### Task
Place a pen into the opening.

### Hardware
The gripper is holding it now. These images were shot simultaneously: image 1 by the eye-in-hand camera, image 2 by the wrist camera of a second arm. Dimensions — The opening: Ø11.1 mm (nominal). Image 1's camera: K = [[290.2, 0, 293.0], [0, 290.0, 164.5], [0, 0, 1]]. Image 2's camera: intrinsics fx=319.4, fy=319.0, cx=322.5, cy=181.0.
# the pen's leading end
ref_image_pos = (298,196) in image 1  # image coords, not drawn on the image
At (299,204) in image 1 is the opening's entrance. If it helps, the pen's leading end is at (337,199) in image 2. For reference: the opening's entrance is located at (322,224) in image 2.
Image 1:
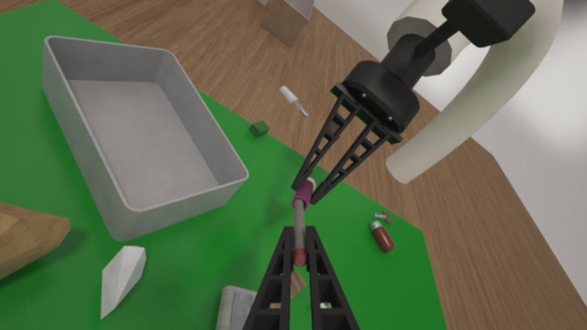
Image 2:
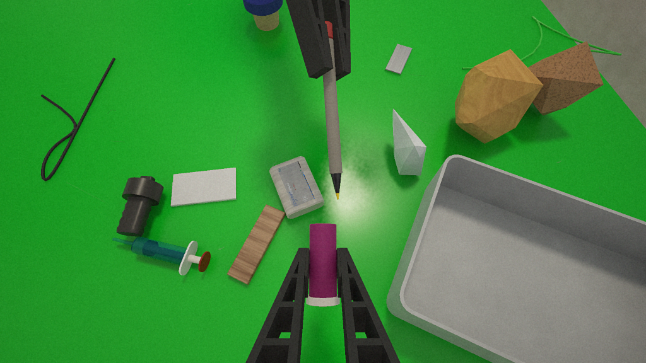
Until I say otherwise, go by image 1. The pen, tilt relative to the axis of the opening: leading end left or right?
Left
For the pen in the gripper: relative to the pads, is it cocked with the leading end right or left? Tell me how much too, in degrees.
0 degrees
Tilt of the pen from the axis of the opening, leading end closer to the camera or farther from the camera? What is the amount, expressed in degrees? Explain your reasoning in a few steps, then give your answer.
Leading end at (298,196)
50 mm back along its center line: (299,222)
If it were straight, that would be at (286,229)
The difference has a component of 9.6 px closer to the camera
At about 1.19 px/mm, that's 9.6 / 1.19 = 8.1 mm
Its tail end leans asin(8.1 / 50) = 9° that way, so its leading end points farther from the camera
So: 9 degrees farther
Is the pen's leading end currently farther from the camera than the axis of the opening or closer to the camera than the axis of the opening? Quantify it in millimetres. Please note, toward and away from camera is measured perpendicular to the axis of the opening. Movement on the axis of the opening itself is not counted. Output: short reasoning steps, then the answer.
Image 1: leading end at (298,196), opening at (299,204)
Image 2: leading end at (337,199), opening at (322,224)
Let g be the gap along the axis, d the offset away from image 1's camera, and s the offset to the right in image 1
s ≈ -3.3 mm
In image 1 it looks -5.8 mm out along the axis: 0.51 g + 0.86 d + 0.01 s = -5.8
In image 2 it looks 13.5 mm out along the axis: 1.0 g - 0.06 d + 0.02 s = 13.5
Solving: g = 12.7 mm, d = -14.2 mm
So: 14.2 mm closer
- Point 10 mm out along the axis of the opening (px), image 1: (297,210)
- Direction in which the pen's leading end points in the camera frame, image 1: [0.01, -0.25, 0.97]
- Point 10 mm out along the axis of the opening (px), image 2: (322,207)
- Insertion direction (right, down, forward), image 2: [0.00, 0.98, -0.19]
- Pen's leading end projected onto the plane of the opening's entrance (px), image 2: (338,222)
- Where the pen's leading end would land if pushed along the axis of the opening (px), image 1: (301,190)
